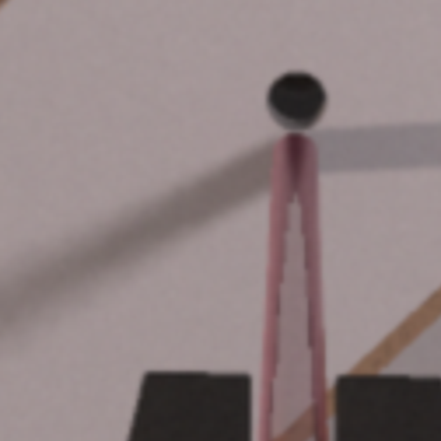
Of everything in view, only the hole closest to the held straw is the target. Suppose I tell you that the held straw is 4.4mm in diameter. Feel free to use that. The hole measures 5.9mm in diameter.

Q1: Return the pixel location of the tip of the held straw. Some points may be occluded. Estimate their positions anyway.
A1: [295, 154]
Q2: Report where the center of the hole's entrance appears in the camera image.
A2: [296, 101]
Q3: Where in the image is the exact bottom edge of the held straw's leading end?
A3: [295, 177]
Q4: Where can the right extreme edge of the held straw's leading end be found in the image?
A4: [318, 155]
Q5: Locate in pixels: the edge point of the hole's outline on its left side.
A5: [266, 101]
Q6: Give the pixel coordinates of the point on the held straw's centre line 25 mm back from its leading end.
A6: [294, 224]
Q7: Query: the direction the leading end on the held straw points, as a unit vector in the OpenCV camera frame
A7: [0.03, -0.07, 1.00]
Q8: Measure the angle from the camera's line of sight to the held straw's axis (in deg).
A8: 13.5
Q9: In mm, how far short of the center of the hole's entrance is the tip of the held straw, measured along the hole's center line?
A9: Unclear when looking along the axis: probably 0 to 14 mm. A side view would help.
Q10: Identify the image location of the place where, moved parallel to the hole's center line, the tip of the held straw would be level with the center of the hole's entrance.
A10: [295, 152]
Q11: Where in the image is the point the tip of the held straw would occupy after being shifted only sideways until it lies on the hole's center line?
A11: [296, 103]
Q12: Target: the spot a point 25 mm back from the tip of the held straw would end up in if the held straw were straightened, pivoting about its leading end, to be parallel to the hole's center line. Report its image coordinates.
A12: [294, 224]
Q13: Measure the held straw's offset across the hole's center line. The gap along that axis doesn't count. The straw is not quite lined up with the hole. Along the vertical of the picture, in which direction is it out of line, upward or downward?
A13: Downward
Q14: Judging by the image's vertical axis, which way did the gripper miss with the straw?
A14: Down
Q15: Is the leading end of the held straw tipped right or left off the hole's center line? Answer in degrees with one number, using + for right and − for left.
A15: 0.0
